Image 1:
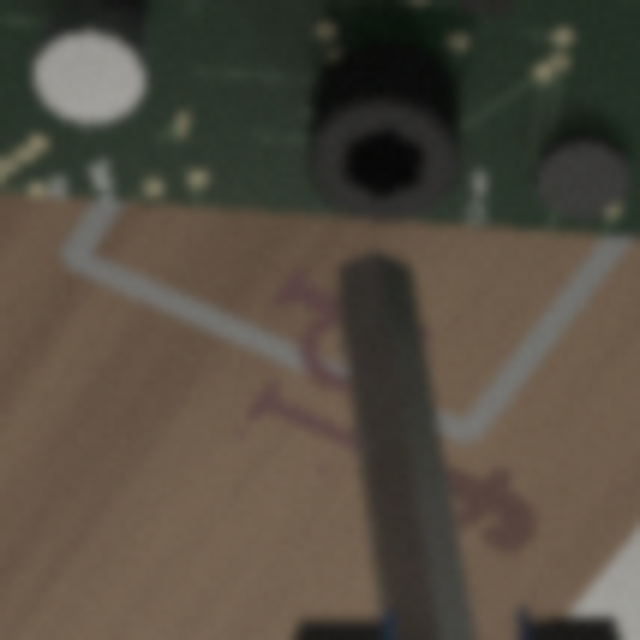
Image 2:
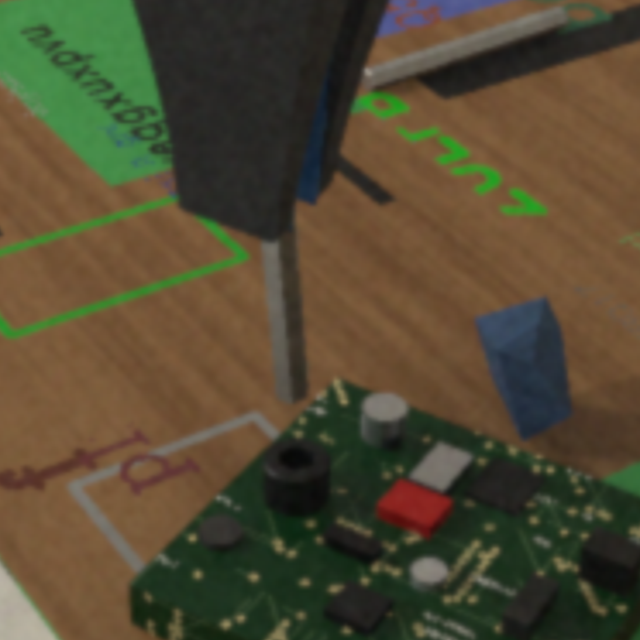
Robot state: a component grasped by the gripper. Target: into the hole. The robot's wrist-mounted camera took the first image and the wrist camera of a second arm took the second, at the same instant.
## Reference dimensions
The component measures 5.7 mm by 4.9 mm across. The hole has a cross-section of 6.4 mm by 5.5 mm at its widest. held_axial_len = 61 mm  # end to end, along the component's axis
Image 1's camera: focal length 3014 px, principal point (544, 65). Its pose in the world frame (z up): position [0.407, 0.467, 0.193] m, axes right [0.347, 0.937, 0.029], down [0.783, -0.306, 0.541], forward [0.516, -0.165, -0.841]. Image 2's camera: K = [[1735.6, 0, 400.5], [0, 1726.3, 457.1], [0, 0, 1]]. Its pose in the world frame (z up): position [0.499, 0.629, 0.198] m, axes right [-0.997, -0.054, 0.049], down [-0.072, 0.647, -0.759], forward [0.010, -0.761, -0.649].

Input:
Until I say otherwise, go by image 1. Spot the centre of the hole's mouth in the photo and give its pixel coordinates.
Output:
(383, 163)
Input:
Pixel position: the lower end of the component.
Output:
(372, 280)
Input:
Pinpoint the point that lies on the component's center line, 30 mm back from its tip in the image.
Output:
(421, 587)
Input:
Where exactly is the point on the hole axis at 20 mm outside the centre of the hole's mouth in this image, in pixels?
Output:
(379, 336)
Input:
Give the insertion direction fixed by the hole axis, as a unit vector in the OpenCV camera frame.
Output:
[-0.03, -0.54, 0.84]
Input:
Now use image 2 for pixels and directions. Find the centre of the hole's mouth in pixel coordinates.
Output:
(296, 458)
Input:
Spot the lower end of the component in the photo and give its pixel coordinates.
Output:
(292, 393)
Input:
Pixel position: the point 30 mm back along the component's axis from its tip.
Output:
(279, 243)
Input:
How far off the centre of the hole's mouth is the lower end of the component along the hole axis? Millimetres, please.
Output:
12.4 mm
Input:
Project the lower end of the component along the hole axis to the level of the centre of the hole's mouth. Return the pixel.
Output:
(292, 454)
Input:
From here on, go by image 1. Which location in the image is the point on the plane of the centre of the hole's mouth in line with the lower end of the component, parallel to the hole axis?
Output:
(376, 175)
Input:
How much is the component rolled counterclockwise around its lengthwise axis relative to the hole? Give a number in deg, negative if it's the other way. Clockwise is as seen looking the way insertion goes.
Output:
1
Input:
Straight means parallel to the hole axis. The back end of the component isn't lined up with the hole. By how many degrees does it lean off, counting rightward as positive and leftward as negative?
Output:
+7°
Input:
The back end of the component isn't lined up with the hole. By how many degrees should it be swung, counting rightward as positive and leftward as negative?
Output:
-7°
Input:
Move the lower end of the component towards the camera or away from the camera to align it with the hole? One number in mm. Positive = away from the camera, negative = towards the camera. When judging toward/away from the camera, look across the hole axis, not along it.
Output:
-1.1
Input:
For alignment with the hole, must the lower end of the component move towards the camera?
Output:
yes
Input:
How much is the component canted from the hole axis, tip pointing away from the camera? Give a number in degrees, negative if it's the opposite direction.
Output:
-1
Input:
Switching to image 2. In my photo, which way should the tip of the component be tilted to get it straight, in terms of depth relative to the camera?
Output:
Toward the camera
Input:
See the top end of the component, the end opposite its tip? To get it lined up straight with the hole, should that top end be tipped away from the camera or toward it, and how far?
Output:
Away from the camera, 5 degrees.
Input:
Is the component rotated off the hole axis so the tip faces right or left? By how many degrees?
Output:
right, 4°
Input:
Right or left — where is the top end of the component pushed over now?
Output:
It is pushed over to the left.
